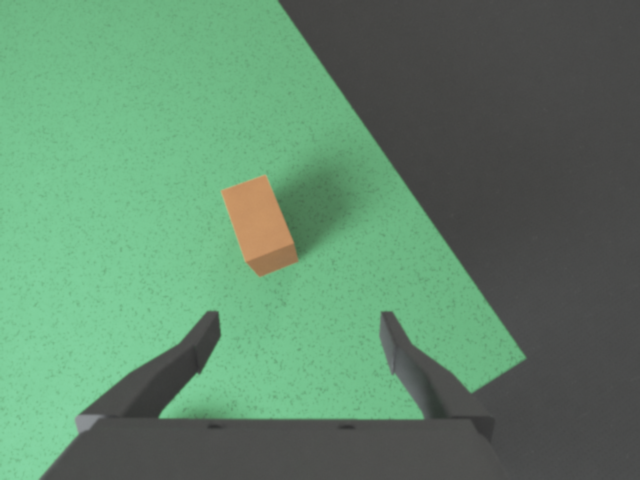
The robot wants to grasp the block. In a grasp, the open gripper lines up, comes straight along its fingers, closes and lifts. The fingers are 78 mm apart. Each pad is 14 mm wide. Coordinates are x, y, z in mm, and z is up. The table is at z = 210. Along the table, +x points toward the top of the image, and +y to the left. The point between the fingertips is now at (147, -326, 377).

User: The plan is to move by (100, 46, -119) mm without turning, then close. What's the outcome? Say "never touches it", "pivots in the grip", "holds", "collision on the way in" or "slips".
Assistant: holds
